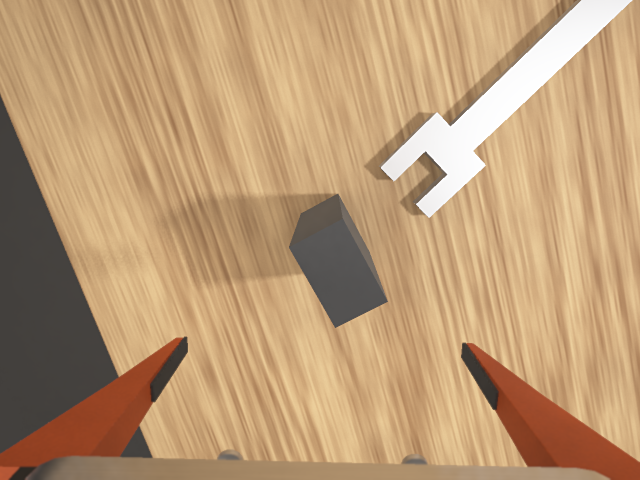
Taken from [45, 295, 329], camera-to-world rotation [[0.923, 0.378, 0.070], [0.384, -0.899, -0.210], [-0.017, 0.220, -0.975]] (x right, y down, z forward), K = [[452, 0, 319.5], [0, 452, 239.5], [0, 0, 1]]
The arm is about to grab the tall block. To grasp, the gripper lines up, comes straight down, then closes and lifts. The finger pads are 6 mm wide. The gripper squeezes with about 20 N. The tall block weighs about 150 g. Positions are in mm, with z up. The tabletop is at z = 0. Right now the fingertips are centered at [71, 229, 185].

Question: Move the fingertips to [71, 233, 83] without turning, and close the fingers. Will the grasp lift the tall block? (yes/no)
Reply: yes

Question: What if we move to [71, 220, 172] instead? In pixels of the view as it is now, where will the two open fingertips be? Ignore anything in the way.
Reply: [191, 347] and [441, 353]

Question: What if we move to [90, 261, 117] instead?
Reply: [289, 239] and [486, 243]

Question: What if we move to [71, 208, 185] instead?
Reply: [167, 392] and [433, 398]

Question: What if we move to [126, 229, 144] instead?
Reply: [331, 347] and [545, 352]

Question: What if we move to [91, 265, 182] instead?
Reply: [277, 271] and [558, 276]

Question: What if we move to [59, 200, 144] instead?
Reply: [168, 348] and [380, 352]

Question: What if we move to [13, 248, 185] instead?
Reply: [40, 230] and [327, 235]

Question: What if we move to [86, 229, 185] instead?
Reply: [226, 358] and [498, 364]
